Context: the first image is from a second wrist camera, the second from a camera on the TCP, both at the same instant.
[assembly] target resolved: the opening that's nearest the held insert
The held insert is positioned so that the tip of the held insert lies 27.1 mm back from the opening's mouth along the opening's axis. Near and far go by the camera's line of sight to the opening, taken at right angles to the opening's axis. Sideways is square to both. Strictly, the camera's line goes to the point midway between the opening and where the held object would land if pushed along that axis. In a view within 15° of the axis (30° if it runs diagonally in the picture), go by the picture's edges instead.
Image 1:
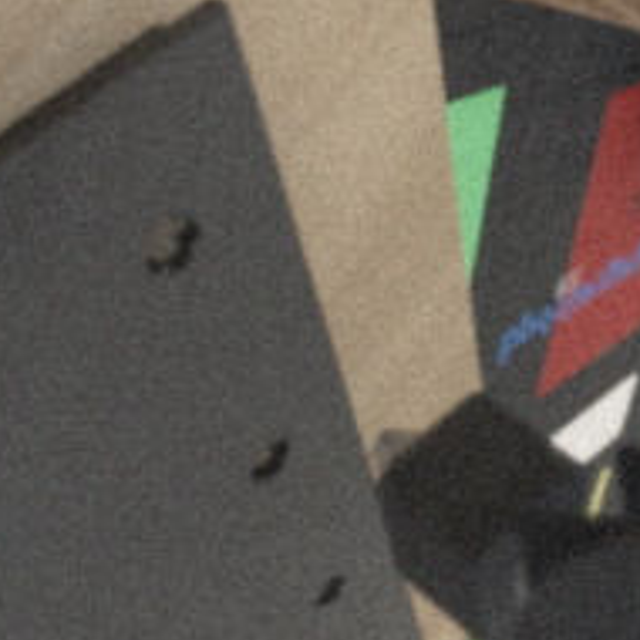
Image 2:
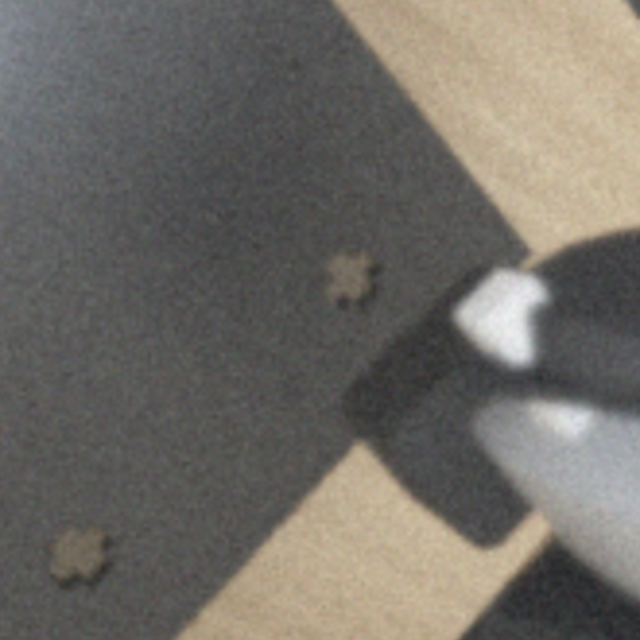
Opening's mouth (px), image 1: (174, 245)
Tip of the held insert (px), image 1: (382, 441)
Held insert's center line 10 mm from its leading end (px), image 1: (469, 510)
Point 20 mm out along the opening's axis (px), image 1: (329, 342)
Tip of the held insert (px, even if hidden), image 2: (419, 367)
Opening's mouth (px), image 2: (354, 278)
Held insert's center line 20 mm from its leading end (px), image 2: (542, 426)
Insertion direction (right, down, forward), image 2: [-0.41, -0.07, 0.91]
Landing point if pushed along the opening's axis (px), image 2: (301, 299)
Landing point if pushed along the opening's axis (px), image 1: (172, 301)

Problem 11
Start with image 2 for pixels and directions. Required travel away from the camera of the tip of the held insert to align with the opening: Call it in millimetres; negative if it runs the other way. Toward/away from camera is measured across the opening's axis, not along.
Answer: +4.2

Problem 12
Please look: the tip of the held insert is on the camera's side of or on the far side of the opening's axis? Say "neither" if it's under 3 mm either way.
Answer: Camera's side

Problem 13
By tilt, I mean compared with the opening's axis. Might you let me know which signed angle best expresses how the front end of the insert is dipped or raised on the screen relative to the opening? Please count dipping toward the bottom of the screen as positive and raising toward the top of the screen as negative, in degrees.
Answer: +2°

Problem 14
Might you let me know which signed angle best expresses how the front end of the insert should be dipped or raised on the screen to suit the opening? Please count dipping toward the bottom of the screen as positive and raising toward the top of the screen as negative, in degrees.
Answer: -2°

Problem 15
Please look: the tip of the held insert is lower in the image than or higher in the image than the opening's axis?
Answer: Lower

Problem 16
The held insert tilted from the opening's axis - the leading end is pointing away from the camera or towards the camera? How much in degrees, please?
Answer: 4 degrees away

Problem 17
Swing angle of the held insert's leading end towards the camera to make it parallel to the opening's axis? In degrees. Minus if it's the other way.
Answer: +4
